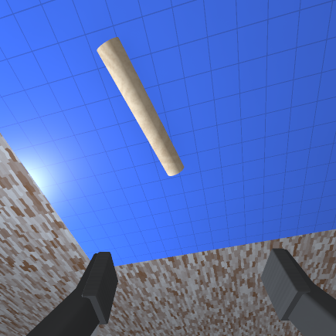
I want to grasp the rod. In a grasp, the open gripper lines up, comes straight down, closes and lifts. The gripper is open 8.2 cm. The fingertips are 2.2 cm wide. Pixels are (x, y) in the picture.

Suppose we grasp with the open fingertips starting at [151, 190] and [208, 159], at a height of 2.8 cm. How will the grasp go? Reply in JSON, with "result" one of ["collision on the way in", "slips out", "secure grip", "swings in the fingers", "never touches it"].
{"result": "never touches it"}
